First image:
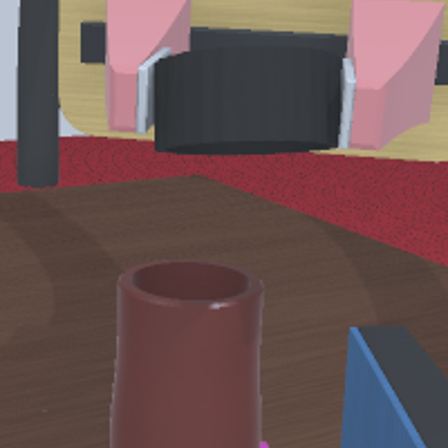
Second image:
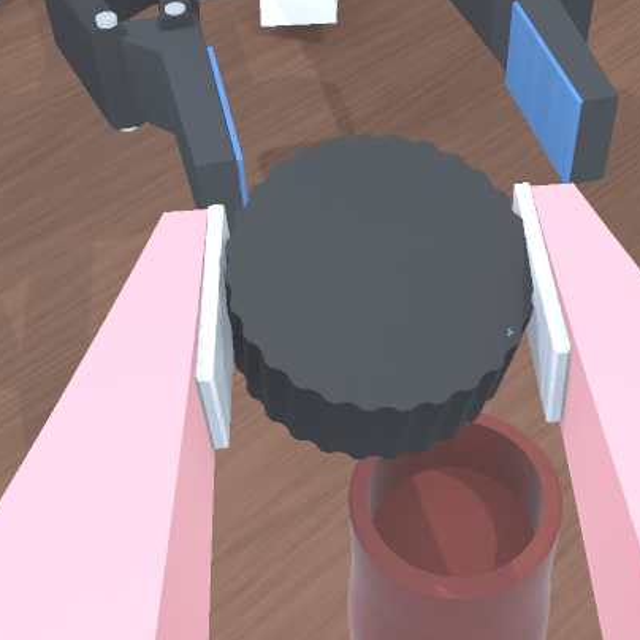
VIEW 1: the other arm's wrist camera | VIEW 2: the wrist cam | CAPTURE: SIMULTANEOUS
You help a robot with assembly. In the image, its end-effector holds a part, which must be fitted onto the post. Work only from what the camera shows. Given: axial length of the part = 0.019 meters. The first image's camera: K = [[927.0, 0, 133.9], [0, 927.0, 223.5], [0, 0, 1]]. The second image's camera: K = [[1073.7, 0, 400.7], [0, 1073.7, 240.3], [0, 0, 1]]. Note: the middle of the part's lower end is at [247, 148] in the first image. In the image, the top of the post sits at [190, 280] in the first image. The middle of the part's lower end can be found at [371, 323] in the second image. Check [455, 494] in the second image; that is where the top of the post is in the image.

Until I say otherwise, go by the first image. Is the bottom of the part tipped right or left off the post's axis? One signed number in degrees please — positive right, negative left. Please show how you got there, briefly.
Bottom at [247, 148]
10 mm back along its center line: [246, 103]
If it were straight, that would be at [249, 103]
The difference has a component of 2.7 px left
At about 4.6 px/mm, that's 2.7 / 4.6 = 0.6 mm
Its upper end leans asin(0.6 / 10) = 3° that way, so its bottom points right
So: 3
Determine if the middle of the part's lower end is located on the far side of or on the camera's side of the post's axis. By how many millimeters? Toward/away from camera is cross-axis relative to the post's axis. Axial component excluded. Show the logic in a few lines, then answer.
The first image: bottom at [247, 148], post at [190, 280]
The second image: bottom at [371, 323], post at [455, 494]
Let g be the gap along the axis, d the offset away from the first image's camera, and s the offset to the right in the first image
s ≈ 11.5 mm
In the first image it looks 29.4 mm out along the axis: 0.95 g + 0.32 d - 0.01 s = 29.4
In the second image it looks 23.1 mm out along the axis: 0.51 g - 0.83 d - 0.23 s = 23.1
Solving: g = 34.4 mm, d = -9.9 mm
So: camera's side, 9.9 mm
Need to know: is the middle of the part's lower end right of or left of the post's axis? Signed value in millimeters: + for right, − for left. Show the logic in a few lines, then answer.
Bottom at [247, 148], post at [190, 280]
Gap along the axis ≈ 34.5 mm
Pushed straight on, it lands at [239, 296]
Its miss has a component of 49.2 px right
Scale that way ≈ 4.26 px/mm
Offset = 49.2 / 4.26 = 11.5 mm
So: 11.5
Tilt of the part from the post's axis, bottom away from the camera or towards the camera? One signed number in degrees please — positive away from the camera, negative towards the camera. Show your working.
If it were straight, the part would be seen about 80° from end-on
It's seen about 94° from end-on
Its upper end leans 94 - 80 = 14° away from the camera, so its bottom points towards the camera
So: -14
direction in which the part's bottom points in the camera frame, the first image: [0.01, 1.00, 0.00]
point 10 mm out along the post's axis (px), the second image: [457, 461]
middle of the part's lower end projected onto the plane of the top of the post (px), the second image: [376, 453]
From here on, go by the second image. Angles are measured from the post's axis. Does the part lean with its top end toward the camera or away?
toward
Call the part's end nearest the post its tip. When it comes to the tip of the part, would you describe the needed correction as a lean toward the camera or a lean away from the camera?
Toward
